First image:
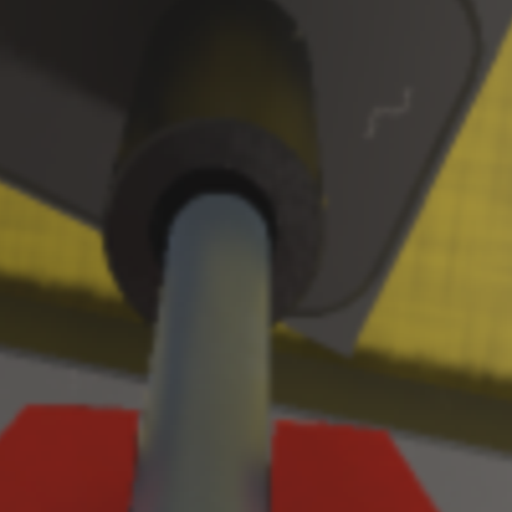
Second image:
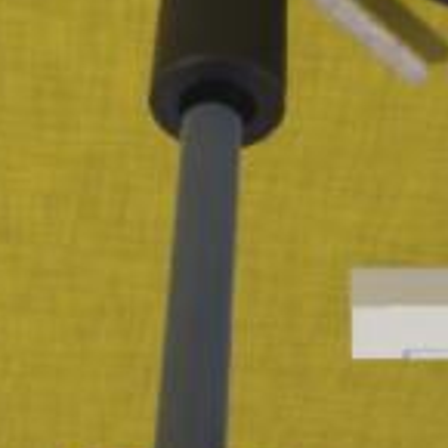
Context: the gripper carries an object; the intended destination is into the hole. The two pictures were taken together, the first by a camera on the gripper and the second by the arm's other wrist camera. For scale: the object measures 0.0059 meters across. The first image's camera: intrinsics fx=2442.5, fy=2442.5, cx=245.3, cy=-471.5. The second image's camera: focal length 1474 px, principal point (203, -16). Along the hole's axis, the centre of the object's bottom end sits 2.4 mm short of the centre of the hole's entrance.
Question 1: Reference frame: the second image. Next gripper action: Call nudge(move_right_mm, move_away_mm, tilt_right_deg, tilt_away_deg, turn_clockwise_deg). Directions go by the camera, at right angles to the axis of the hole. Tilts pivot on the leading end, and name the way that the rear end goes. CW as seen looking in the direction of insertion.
nudge(0.4, 0.0, 0, 0, 0)
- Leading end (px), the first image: (218, 242)
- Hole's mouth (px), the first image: (213, 231)
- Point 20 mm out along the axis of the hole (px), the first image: (205, 332)
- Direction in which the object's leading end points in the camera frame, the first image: [0.01, 0.02, 1.00]
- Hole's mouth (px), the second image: (217, 107)
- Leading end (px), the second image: (212, 124)
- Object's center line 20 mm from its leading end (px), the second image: (200, 291)
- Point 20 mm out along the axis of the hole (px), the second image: (206, 269)
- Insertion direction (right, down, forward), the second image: [0.05, -0.65, 0.75]
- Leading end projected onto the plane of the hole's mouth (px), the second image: (213, 106)
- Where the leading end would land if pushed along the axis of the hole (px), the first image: (219, 232)

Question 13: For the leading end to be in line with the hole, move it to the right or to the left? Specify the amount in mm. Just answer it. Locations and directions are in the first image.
0.4 mm left
